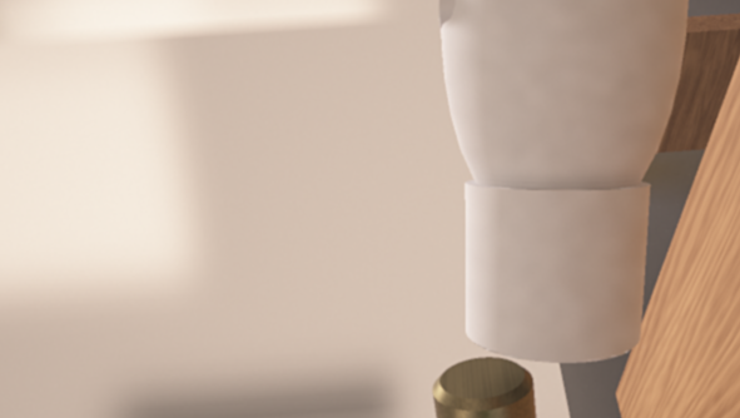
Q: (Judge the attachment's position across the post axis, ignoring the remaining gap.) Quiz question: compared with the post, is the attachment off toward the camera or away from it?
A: Away from it

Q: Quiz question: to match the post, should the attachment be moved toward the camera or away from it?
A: Toward it

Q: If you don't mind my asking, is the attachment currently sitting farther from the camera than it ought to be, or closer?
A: farther

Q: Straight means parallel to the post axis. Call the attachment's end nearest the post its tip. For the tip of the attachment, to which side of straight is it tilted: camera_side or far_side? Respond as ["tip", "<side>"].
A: ["tip", "camera_side"]

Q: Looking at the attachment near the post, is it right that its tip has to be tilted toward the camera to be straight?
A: No

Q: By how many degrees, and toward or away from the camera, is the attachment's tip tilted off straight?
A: 6 degrees, toward the camera.

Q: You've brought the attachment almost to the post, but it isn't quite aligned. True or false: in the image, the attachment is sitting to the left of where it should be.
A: False

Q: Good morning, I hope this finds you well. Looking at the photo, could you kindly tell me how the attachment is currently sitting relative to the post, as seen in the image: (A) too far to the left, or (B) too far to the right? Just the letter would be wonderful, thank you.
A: B

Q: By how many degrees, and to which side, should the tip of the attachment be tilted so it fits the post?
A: 6° to the right

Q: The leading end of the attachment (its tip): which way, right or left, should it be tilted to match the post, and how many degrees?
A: Right, 6°
